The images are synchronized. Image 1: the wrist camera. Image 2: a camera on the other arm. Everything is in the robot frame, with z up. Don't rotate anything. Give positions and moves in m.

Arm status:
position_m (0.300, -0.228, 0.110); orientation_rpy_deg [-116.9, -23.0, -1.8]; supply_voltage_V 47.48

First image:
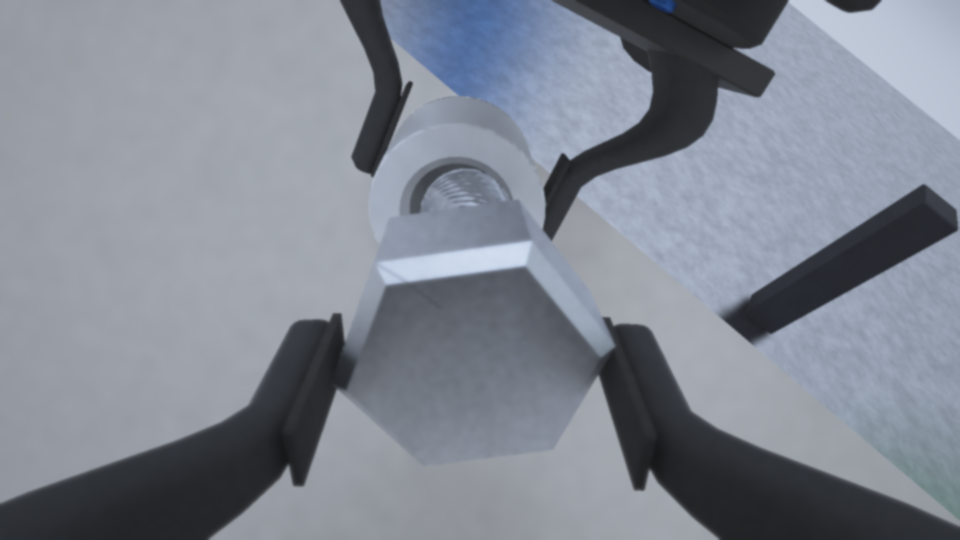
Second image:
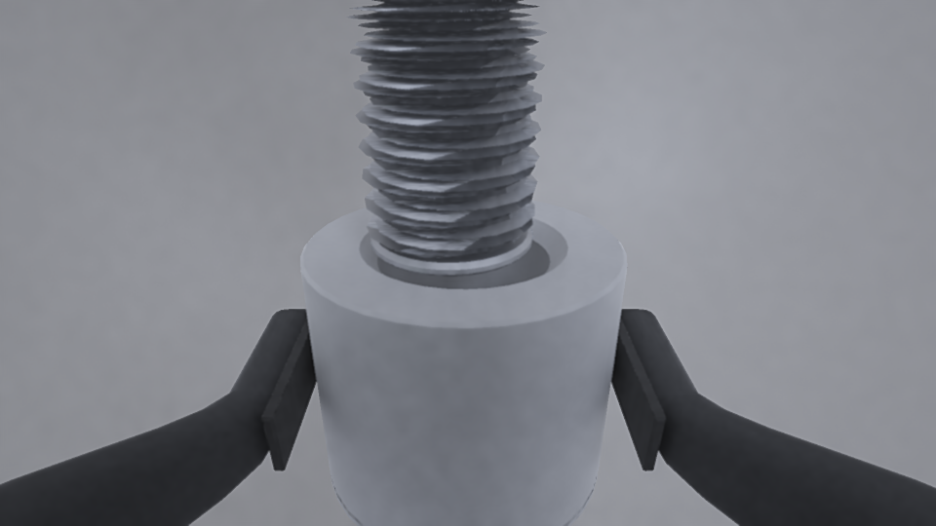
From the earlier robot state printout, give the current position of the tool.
(0.300, -0.228, 0.110)
